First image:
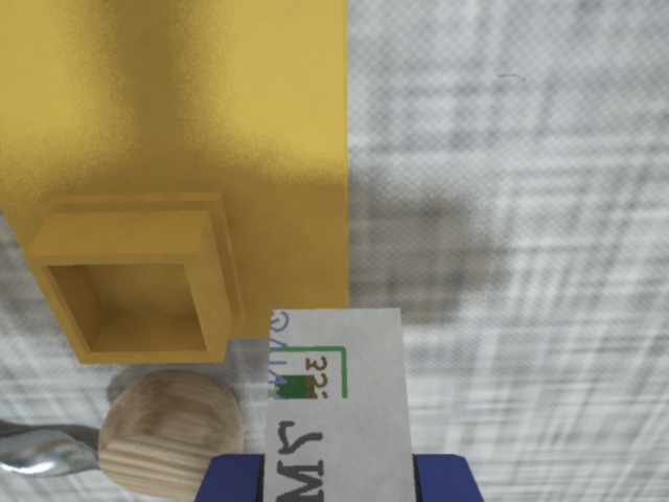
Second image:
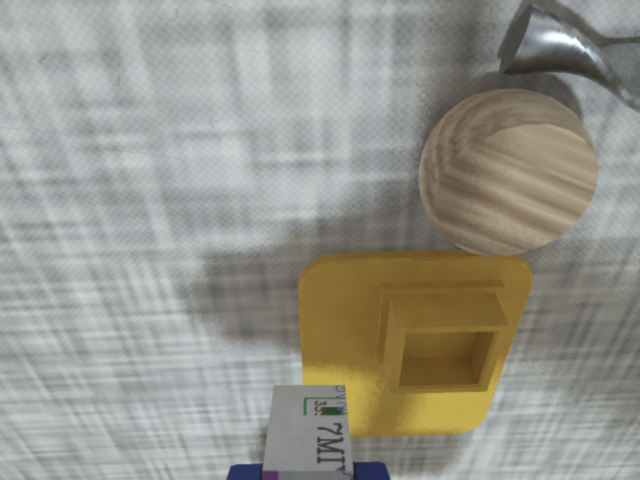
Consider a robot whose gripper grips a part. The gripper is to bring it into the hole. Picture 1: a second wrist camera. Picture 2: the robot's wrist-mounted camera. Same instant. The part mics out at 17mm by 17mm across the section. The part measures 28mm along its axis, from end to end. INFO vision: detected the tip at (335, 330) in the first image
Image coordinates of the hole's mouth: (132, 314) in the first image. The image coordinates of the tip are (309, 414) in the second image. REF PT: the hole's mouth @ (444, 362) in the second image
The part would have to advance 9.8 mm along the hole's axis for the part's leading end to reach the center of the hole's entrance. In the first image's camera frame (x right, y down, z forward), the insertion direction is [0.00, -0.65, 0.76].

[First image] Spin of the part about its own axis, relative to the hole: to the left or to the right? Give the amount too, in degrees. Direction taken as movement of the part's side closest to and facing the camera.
1° right
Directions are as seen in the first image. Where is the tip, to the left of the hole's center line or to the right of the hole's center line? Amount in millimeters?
31.1 mm right
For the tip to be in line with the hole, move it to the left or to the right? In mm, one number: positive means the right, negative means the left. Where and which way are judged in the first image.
-31.1
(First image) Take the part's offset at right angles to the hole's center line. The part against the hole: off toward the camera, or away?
toward the camera
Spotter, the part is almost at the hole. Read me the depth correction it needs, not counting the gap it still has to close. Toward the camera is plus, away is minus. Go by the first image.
-15.7 mm
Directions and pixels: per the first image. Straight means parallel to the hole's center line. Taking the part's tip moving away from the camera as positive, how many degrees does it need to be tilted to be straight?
20°
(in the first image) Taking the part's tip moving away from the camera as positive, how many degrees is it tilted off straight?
-20°
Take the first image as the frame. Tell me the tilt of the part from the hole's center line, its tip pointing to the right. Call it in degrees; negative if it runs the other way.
-6
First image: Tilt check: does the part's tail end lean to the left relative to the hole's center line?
no
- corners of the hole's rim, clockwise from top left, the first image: (45, 268), (182, 265), (206, 353), (89, 355)
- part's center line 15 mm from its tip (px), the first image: (337, 438)
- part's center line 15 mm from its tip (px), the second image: (308, 458)
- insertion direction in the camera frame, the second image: [-0.02, -0.63, 0.78]
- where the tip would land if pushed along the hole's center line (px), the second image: (309, 380)
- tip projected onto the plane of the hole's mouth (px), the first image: (335, 283)
